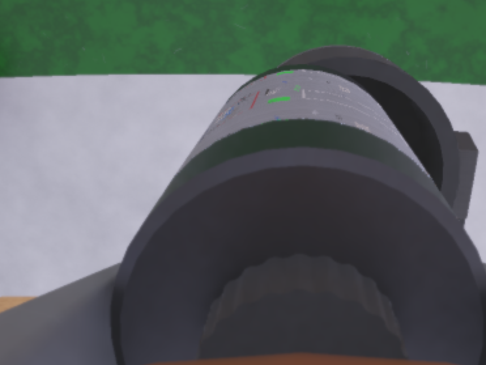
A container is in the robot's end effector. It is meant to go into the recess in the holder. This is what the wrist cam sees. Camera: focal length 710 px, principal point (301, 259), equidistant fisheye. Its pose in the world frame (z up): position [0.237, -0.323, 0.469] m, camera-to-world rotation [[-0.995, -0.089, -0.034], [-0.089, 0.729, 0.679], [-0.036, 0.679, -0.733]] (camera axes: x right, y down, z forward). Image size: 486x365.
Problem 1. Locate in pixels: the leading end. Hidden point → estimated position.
(301, 155)
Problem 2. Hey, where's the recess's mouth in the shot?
(346, 173)
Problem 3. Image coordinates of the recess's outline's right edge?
(443, 174)
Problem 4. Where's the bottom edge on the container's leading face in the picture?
(301, 237)
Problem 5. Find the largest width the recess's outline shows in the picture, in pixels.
195
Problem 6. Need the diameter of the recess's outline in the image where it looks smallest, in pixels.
188
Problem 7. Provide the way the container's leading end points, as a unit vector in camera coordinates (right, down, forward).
[0.00, -0.36, 0.93]
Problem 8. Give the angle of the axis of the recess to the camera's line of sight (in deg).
14
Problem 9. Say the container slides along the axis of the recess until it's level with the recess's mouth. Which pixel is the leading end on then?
(301, 154)
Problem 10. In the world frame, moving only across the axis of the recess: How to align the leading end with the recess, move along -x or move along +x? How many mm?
14 mm -x
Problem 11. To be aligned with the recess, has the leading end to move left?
No
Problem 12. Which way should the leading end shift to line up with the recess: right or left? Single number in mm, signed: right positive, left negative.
14
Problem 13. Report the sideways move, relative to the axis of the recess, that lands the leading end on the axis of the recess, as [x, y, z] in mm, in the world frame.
[-14.4, 4.1, 1.7]
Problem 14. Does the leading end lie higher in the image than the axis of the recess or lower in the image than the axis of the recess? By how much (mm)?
6 mm higher
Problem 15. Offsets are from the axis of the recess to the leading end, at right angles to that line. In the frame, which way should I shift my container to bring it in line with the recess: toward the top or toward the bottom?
bottom
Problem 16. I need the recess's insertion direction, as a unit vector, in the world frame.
[0.00, 0.37, -0.93]
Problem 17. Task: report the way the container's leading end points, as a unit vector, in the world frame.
[0.00, 0.37, -0.93]
